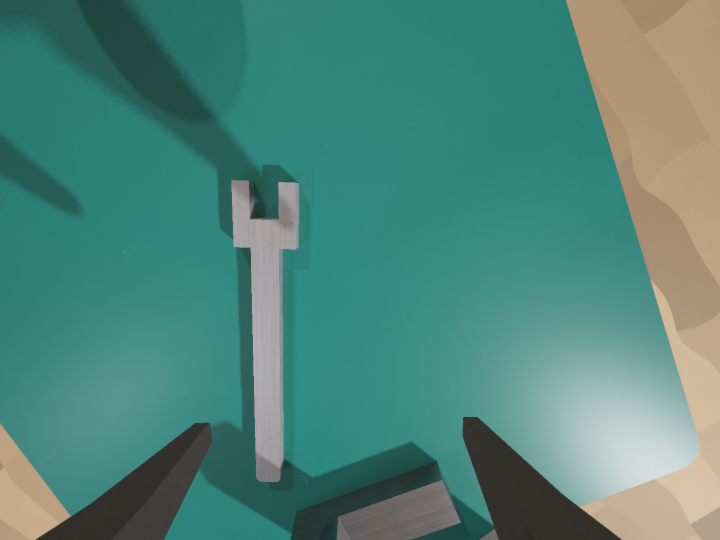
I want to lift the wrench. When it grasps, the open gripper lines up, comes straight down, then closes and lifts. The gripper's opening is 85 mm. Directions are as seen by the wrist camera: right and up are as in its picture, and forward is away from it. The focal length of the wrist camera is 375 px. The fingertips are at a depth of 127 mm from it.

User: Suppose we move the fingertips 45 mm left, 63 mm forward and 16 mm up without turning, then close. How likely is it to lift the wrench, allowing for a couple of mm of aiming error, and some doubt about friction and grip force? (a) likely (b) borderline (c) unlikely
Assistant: a
